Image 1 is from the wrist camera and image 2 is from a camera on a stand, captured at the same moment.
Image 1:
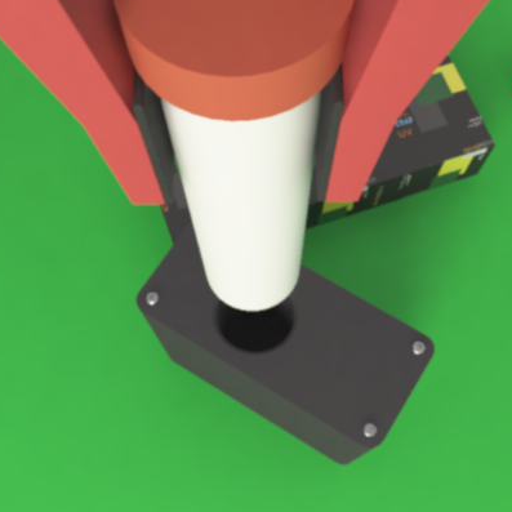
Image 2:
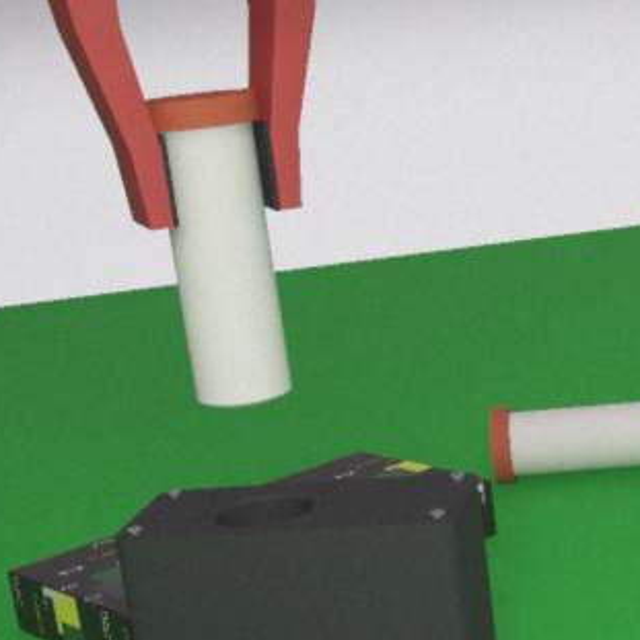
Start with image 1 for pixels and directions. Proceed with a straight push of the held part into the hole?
Yes. It's lined up and straight, so push it straight in.
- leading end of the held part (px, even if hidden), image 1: (252, 267)
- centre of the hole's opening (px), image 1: (255, 313)
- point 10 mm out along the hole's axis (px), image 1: (254, 301)
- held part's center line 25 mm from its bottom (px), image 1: (249, 217)
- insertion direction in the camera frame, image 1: [0.00, 0.22, 0.97]
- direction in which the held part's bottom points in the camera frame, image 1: [0.00, 0.22, 0.98]
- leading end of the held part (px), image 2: (245, 395)
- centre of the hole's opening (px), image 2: (263, 509)
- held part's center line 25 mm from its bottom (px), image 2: (230, 305)
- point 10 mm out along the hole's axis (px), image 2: (258, 475)
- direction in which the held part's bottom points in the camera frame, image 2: [0.09, 0.95, 0.31]
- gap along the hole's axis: 32.6 mm
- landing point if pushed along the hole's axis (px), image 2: (263, 509)
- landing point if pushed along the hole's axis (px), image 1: (255, 313)
